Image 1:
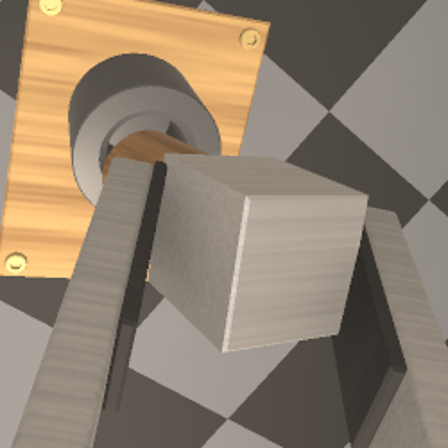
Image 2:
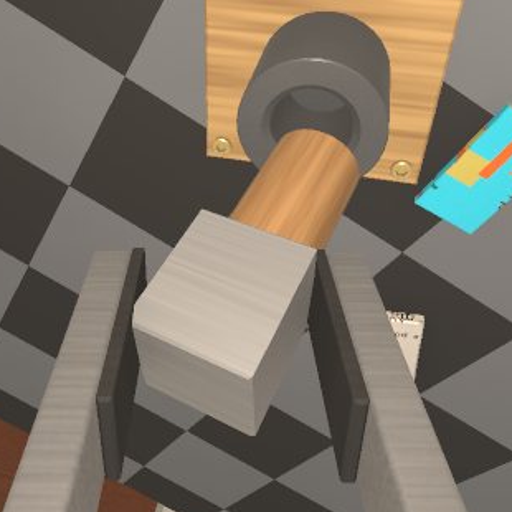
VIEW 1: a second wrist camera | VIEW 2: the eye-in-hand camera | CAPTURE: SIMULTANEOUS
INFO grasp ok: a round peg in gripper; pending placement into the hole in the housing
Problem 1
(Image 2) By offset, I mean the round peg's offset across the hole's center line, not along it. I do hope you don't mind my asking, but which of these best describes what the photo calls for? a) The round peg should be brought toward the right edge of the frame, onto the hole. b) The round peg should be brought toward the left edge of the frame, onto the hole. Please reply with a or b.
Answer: b
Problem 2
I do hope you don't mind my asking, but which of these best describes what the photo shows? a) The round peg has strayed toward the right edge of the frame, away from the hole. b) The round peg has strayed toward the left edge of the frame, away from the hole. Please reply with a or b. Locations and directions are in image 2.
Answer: a
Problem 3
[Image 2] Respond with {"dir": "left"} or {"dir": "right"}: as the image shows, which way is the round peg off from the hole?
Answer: {"dir": "right"}
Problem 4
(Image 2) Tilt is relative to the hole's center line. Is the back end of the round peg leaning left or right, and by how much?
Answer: Left, 13.0°
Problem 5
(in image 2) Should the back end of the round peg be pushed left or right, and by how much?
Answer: Right, 13.0°
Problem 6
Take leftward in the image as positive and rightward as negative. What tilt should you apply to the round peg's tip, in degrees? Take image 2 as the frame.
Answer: 13.0°
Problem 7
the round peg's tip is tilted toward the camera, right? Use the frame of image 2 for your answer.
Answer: yes
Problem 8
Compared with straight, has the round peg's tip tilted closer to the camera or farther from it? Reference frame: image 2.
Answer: Closer to the camera.
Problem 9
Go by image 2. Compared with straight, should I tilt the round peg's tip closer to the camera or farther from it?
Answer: Farther from the camera.
